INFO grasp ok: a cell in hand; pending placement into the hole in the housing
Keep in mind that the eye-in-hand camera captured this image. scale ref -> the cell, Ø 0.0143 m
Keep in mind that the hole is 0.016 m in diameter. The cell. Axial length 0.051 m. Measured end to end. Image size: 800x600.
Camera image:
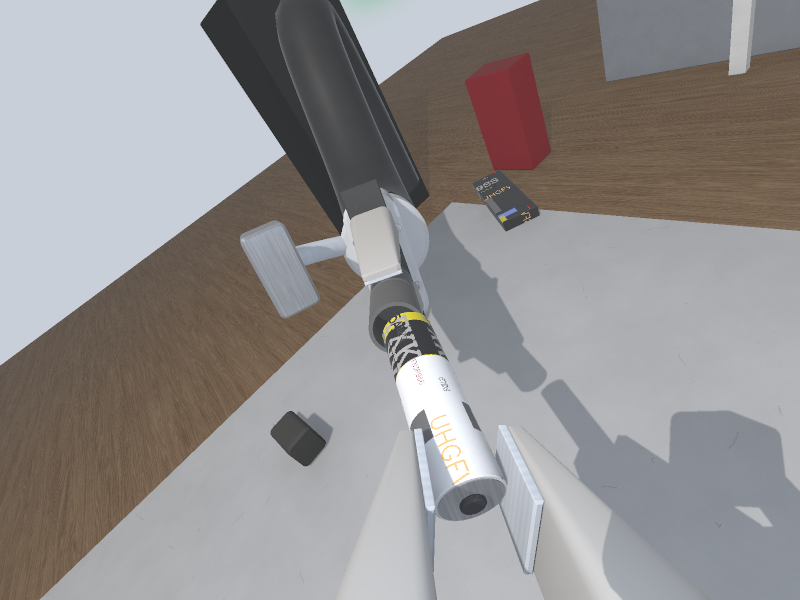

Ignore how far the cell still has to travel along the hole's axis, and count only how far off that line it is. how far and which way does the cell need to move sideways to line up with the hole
3 mm left

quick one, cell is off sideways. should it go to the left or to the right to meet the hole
to the left

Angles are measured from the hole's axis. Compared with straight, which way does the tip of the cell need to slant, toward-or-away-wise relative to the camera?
Away from the camera

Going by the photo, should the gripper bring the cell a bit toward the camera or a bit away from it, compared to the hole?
A bit away from the camera, 5 mm.

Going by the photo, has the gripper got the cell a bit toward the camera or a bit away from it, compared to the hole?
A bit toward the camera, 5 mm.

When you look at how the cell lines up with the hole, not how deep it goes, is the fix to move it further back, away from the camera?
Yes

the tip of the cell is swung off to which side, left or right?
left

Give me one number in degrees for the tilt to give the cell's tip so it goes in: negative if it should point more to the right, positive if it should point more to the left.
-7°

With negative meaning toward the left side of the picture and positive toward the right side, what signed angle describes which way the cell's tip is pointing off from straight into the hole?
-7°
